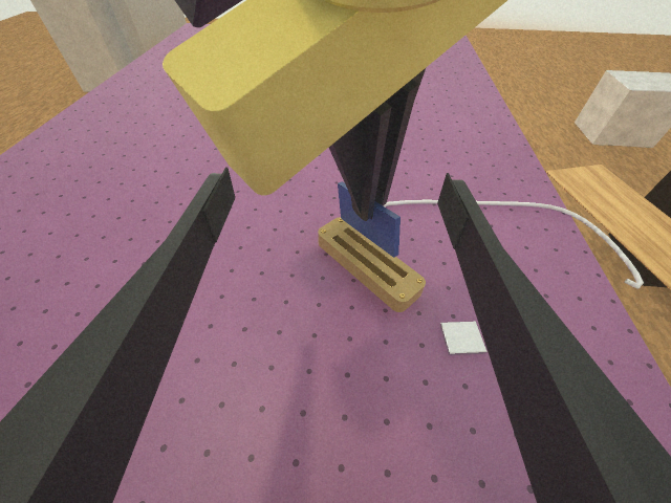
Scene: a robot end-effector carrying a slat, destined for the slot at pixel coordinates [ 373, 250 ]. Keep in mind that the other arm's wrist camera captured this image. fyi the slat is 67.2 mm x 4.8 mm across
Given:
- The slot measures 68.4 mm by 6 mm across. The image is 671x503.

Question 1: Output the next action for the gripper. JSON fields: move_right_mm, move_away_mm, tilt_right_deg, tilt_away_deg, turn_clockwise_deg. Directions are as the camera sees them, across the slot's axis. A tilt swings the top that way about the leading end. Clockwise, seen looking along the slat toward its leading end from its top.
{"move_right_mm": 6.9, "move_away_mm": -4.4, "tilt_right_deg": 7, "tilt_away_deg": -7, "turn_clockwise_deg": -7}
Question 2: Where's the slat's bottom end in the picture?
(367, 235)
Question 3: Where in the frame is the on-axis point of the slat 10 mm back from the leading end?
(367, 225)
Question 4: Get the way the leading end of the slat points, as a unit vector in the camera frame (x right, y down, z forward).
[0.09, 0.75, 0.66]
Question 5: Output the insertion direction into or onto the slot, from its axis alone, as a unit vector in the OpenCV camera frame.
[-0.01, 0.65, 0.76]
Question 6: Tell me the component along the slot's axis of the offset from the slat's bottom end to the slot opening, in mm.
12.6 mm
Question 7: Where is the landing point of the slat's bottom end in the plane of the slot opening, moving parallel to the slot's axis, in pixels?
(366, 245)
